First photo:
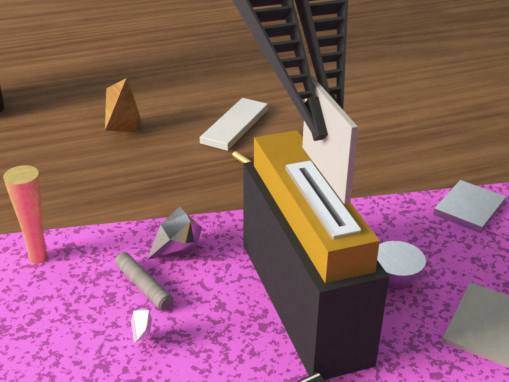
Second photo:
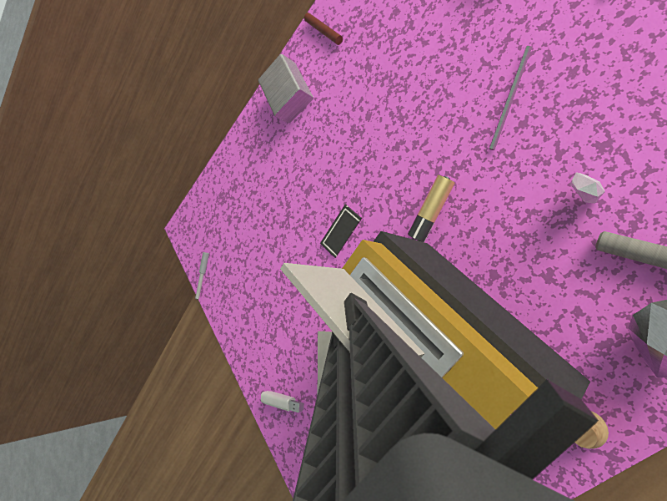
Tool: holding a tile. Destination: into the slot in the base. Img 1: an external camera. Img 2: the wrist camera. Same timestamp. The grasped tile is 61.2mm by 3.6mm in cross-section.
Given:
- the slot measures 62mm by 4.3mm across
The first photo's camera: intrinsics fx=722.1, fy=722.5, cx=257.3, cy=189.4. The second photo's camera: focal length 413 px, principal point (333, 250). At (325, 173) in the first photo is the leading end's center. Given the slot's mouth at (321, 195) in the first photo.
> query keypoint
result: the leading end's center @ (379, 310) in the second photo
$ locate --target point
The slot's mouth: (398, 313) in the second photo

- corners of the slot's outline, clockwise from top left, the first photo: (298, 168), (305, 167), (346, 225), (339, 226)
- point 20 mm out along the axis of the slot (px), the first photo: (323, 166)
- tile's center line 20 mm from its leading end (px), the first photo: (327, 143)
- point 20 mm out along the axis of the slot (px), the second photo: (379, 314)
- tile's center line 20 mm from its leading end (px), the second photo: (357, 311)
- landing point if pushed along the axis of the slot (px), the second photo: (394, 309)
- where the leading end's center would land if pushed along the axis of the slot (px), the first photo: (323, 197)
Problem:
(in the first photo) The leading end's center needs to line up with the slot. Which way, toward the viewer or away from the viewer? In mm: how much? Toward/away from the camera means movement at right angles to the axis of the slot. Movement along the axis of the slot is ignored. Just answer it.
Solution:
2.5 mm away
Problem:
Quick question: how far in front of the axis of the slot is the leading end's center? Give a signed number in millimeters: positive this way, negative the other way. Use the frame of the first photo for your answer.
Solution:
2.5
